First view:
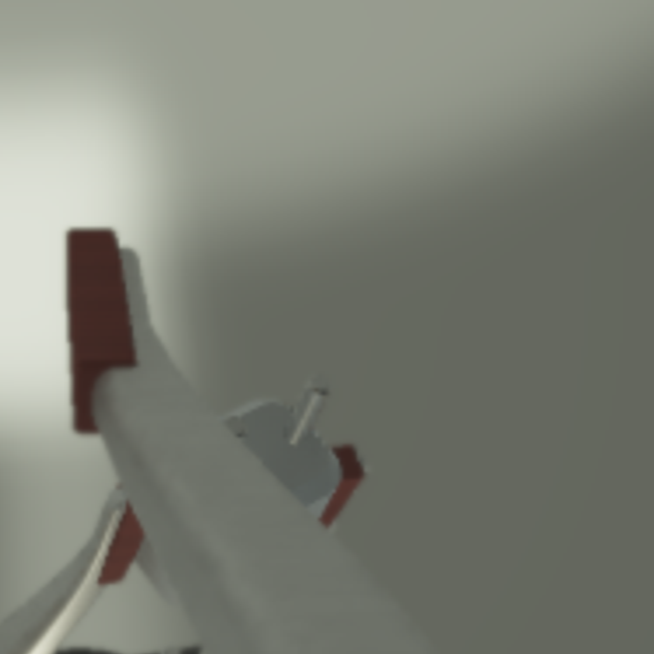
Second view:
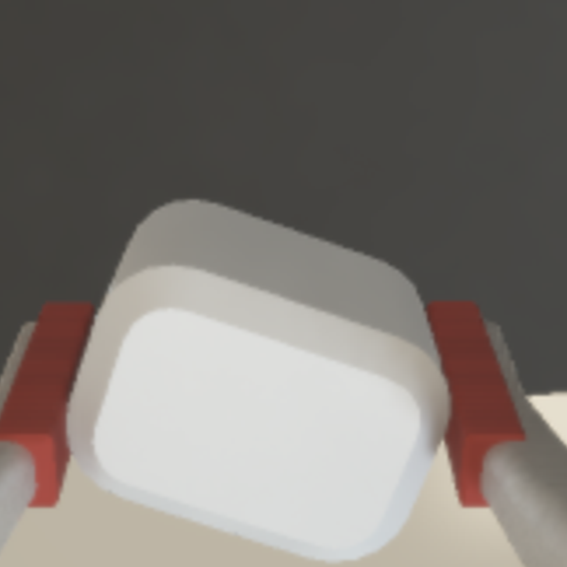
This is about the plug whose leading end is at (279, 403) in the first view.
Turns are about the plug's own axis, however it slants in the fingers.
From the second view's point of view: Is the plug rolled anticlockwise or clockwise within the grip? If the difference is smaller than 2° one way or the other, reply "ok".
Clockwise
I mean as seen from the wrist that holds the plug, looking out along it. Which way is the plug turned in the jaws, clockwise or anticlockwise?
Clockwise
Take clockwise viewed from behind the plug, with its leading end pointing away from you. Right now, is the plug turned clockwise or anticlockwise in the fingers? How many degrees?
Clockwise, 19.5°
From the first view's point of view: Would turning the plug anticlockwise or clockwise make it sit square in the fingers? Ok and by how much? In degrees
Clockwise, 19.5°
